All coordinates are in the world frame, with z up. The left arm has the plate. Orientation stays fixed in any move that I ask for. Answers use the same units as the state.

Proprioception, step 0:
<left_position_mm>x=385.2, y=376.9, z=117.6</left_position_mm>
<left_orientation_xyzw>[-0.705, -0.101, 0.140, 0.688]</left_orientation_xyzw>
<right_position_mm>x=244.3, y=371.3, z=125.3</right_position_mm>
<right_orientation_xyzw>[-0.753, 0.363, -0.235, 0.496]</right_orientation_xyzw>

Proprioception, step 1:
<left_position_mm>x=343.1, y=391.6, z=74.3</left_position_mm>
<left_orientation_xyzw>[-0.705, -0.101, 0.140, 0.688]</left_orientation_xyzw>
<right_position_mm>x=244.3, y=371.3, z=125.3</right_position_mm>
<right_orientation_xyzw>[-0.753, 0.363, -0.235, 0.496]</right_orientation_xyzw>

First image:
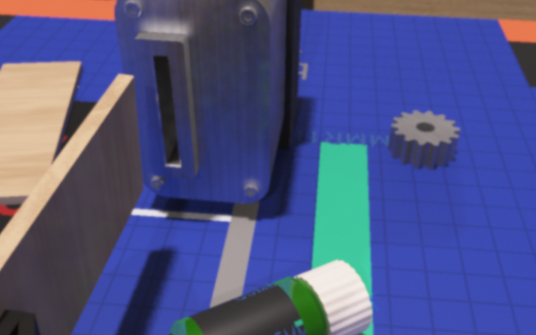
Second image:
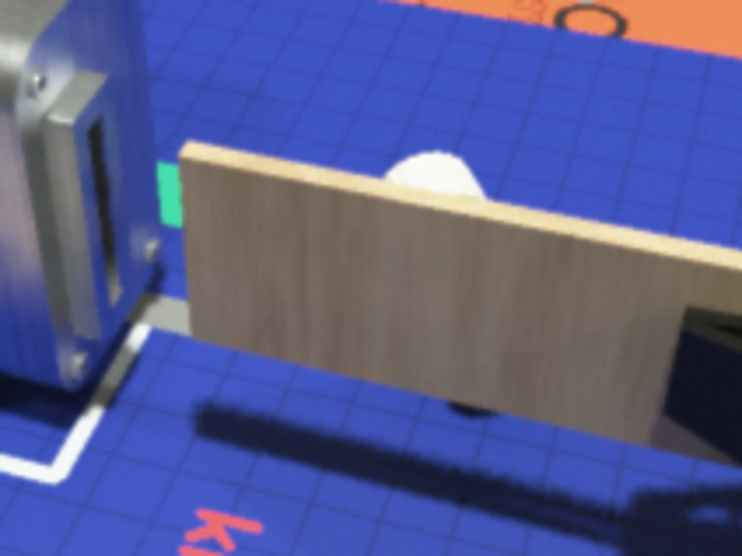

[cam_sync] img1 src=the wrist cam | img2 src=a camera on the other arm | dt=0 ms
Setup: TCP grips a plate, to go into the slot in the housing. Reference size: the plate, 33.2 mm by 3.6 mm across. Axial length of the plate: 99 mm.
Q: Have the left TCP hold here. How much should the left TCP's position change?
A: x=0.0, y=0.0, z=0.0
